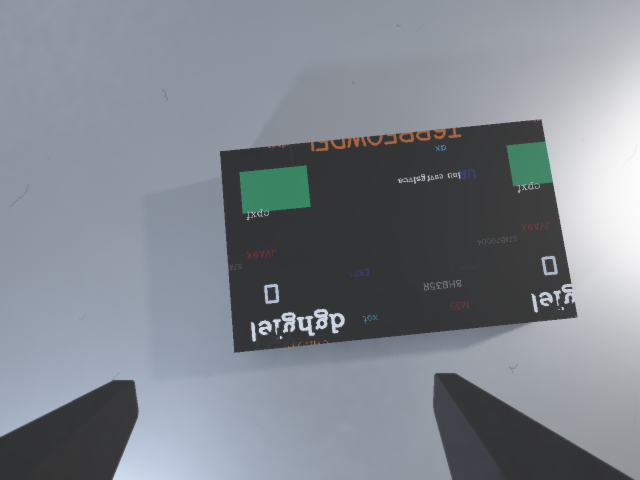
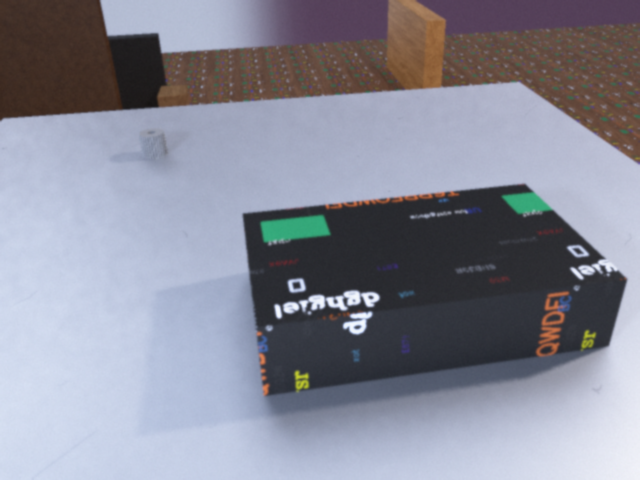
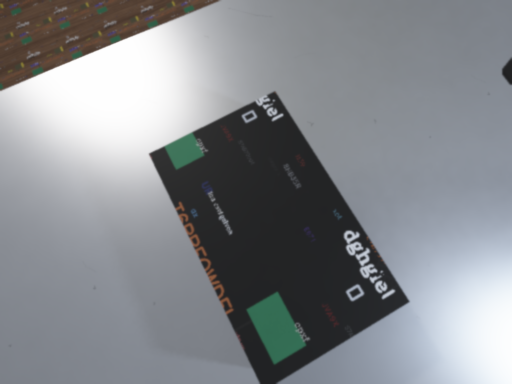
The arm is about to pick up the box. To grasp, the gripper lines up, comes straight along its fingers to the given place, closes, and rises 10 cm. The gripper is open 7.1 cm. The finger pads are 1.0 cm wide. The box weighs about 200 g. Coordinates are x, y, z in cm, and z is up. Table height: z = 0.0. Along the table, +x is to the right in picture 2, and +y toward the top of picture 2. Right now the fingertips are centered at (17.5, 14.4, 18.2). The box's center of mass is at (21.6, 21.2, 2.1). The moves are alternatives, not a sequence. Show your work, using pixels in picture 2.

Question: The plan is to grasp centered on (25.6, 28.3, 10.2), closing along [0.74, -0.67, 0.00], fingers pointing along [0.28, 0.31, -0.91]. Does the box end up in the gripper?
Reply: Open fingertips: (419, 80) and (527, 102)
Their height above the table: 10.2 cm
Way in: clear.
Between the pads: nothing. They close 6.4 cm short of it.
Answer: No.

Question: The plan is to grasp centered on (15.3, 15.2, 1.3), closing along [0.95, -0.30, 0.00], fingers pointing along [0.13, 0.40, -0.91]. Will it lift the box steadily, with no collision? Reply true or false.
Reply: Open fingertips: (227, 349) and (367, 376)
Their height above the table: 1.3 cm
Way in: clear.
The fingers overlap it by 3.1 cm from their tips.
They meet a corner or a slope.
That's too steep for friction to hold.
Answer: false
